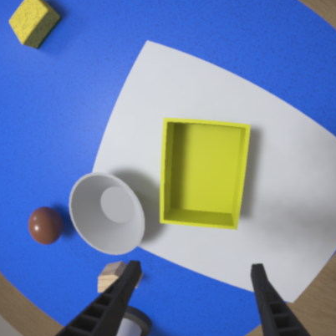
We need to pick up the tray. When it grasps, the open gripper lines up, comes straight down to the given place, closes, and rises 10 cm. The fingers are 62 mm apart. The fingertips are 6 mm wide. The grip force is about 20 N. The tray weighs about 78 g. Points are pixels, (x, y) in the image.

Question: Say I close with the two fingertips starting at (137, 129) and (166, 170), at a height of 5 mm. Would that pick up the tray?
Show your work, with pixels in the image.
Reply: Way in: a finger hits the tray at (162, 175).
Answer: No
